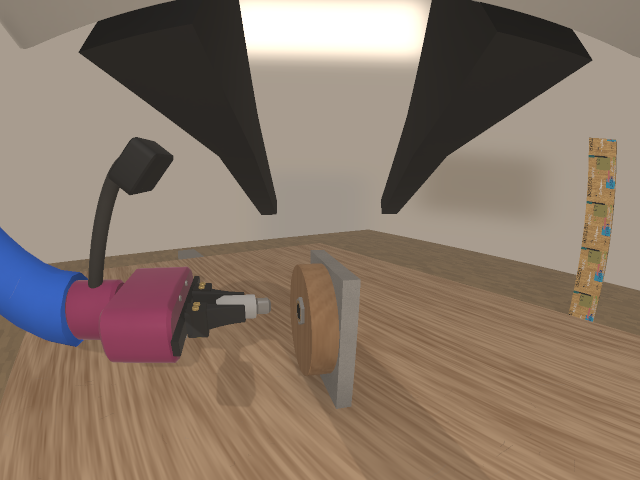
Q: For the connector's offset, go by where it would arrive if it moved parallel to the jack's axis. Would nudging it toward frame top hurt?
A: Yes
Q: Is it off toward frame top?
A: Yes
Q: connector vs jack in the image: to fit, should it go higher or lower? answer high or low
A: low
